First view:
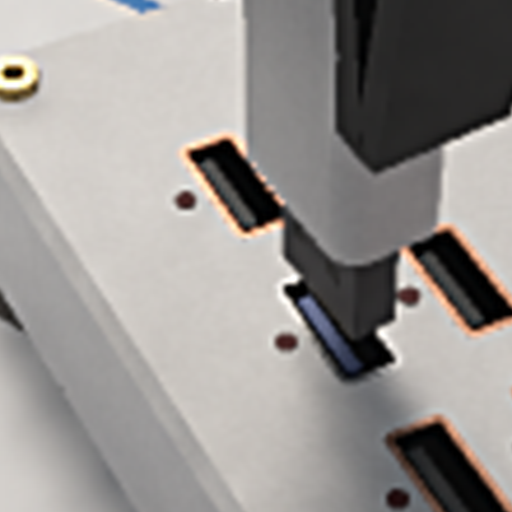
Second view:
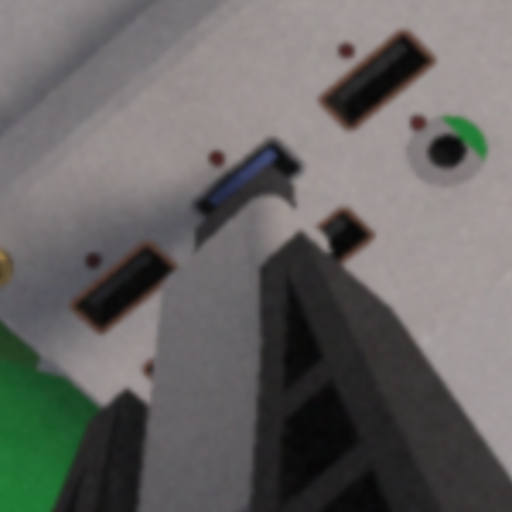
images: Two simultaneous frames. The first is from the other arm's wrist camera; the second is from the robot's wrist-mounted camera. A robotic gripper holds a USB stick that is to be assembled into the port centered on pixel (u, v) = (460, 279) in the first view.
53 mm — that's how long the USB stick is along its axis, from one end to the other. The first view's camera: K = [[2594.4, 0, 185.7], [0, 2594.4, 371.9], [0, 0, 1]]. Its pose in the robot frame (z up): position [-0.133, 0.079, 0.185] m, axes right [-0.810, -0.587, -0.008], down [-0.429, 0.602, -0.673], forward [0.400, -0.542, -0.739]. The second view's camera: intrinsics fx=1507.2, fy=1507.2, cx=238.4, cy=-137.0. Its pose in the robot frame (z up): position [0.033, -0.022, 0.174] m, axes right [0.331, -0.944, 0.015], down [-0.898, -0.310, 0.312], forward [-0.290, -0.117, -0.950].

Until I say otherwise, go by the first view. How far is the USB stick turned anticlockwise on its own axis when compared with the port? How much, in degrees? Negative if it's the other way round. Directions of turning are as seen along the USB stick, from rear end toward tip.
3.5
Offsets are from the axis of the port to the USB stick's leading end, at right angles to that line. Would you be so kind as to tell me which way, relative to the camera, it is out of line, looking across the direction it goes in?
Toward the camera
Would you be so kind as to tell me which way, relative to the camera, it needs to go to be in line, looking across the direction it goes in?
Away from the camera
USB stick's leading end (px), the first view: (337, 288)
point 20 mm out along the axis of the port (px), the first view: (477, 111)
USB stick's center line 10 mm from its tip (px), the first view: (340, 206)
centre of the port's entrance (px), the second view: (318, 253)
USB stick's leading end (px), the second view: (244, 207)
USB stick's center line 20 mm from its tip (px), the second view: (243, 311)
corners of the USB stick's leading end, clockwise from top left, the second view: (193, 228), (267, 160), (296, 185), (222, 253)
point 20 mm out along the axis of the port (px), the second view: (330, 360)
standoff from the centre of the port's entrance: 4.8 mm
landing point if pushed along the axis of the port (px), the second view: (244, 185)
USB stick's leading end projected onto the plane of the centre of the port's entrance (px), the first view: (335, 327)
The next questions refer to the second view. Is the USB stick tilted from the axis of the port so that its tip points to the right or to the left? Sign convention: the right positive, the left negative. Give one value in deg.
1.4
